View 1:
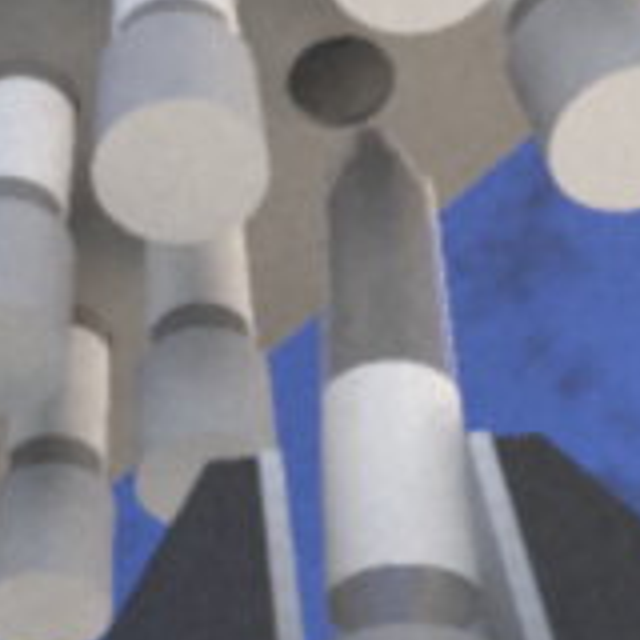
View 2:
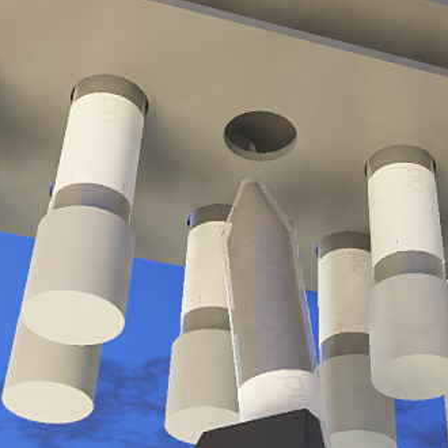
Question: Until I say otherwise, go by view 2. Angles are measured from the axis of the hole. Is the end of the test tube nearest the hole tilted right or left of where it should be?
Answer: left

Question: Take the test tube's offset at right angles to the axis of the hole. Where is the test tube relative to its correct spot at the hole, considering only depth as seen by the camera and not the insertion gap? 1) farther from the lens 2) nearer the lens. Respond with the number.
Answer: 2

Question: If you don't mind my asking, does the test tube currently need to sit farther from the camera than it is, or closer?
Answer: farther

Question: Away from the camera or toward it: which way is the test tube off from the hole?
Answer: toward

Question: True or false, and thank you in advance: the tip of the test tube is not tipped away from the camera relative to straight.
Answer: True

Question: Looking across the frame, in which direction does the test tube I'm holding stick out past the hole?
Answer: To the left.

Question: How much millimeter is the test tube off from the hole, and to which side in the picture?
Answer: 1.2 mm to the left
